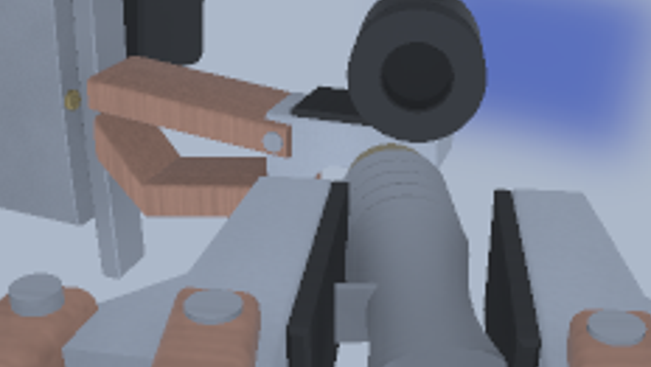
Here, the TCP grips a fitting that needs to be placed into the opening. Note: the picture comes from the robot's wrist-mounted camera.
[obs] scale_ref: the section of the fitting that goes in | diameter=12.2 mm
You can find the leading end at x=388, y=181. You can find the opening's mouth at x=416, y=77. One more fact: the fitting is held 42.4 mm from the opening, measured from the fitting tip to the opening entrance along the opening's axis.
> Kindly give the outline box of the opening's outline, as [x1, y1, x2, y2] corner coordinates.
[382, 44, 451, 110]
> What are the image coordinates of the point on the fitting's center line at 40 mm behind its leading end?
x=428, y=355
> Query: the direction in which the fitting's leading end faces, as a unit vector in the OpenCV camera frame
[-0.10, -0.41, 0.91]
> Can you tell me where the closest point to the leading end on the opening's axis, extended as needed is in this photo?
x=408, y=169
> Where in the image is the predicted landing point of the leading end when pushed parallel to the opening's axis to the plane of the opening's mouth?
x=401, y=87
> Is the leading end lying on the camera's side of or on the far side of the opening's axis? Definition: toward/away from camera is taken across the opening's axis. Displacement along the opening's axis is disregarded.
Far side
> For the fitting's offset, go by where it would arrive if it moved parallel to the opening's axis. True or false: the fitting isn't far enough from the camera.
False
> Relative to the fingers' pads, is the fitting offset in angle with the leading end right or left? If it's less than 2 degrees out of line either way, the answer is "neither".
Left
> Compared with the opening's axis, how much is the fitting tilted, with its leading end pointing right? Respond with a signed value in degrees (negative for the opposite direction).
-8.8
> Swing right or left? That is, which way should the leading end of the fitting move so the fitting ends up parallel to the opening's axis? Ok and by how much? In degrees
Right, 8.8 degrees
